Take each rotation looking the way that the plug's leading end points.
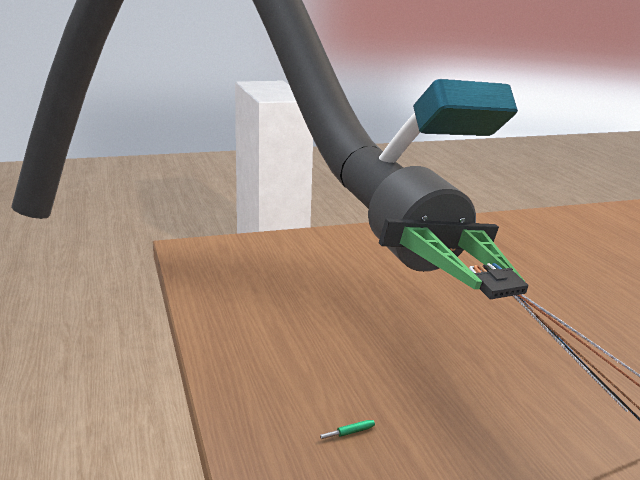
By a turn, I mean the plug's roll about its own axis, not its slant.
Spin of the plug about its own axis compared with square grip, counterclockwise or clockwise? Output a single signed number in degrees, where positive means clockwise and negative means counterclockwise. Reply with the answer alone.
10
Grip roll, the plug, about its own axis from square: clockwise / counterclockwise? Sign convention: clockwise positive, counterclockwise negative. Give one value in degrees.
10
